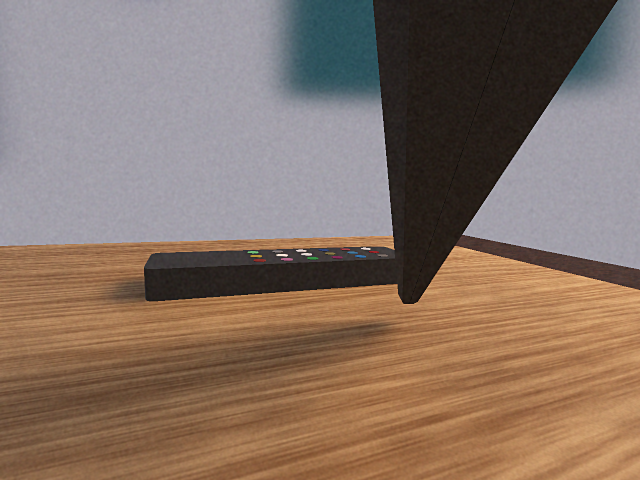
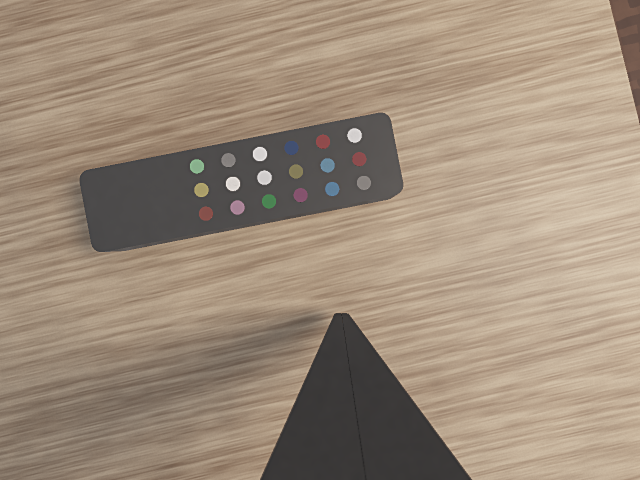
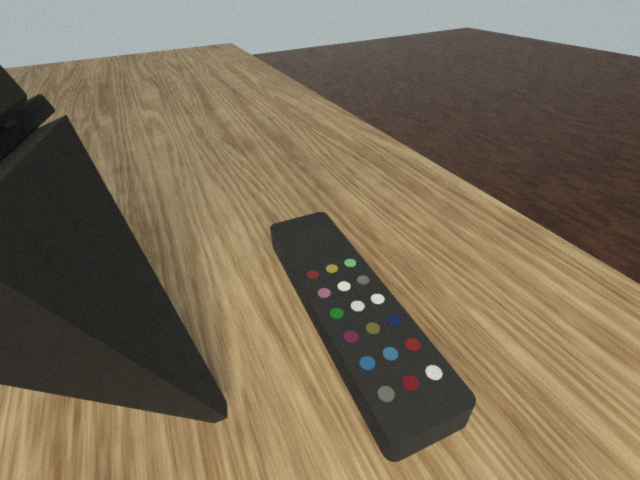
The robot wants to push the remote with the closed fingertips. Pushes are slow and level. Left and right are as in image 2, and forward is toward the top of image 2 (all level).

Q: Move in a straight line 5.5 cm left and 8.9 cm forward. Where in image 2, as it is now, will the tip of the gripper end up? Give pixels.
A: (234, 144)

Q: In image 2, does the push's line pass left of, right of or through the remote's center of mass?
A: Right of it

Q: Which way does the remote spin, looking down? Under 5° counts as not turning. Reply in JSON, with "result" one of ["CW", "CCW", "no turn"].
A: {"result": "CCW"}
